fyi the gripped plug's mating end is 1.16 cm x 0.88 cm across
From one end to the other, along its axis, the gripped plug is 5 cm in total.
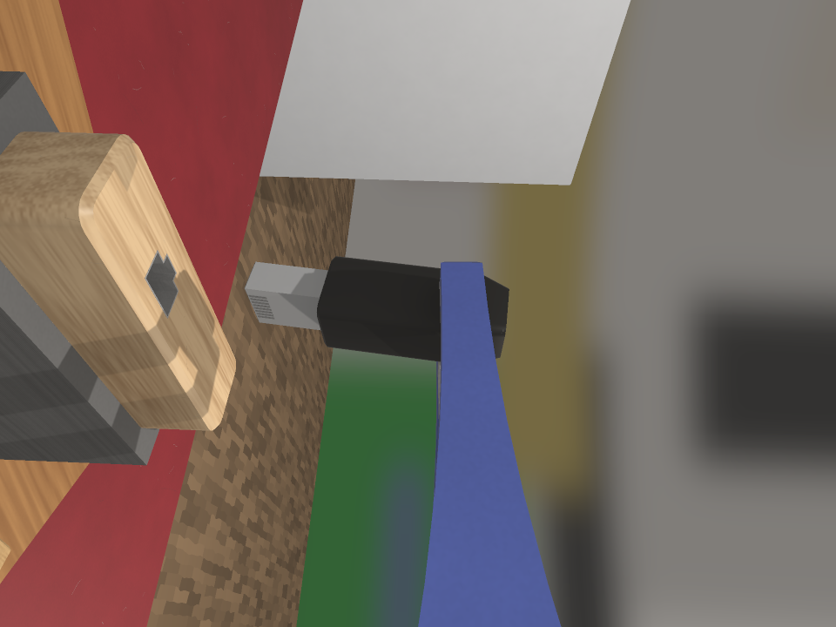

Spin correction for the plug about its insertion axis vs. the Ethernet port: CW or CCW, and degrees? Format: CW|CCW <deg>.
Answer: CW 4
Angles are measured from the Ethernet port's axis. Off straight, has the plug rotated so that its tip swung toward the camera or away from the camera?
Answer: Away from the camera
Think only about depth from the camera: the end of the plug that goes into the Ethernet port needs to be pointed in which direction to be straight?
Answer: Toward the camera
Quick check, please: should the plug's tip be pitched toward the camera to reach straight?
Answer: Yes
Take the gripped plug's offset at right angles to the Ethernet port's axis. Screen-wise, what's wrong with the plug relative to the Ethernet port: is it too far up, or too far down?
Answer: It's too far down on the screen.
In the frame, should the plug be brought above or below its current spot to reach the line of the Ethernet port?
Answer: Above
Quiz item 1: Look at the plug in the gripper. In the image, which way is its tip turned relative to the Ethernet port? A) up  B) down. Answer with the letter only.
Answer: A
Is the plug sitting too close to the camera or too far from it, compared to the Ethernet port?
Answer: Too close
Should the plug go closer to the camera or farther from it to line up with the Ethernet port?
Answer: Farther
